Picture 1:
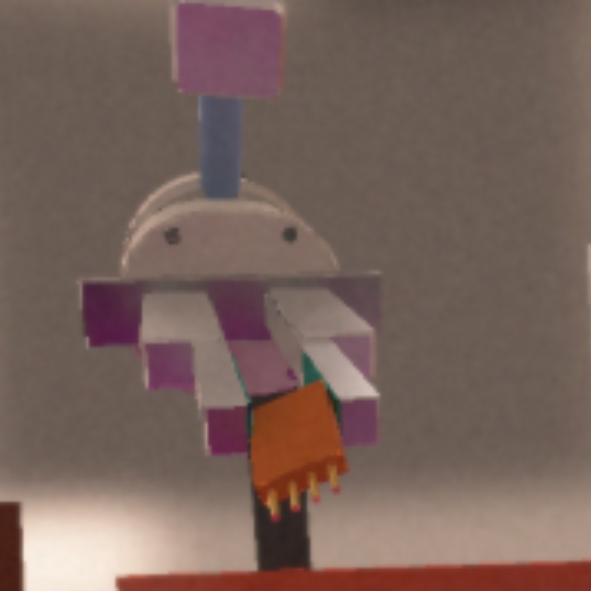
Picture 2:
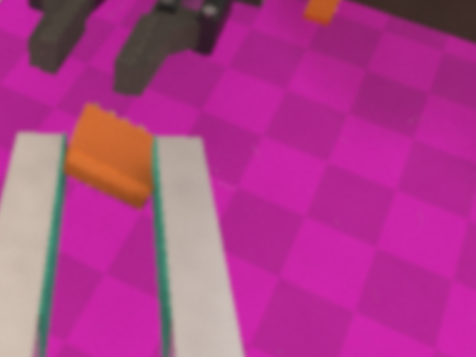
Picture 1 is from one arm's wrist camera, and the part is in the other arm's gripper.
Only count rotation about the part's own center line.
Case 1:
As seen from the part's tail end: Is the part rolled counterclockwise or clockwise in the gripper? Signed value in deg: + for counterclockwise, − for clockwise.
-24.9
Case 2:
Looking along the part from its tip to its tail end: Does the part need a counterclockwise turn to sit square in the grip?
no
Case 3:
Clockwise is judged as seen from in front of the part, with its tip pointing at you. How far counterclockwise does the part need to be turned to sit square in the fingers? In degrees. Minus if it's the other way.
-24.9
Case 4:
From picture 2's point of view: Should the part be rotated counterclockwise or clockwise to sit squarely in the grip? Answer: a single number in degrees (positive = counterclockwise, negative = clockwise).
24.9
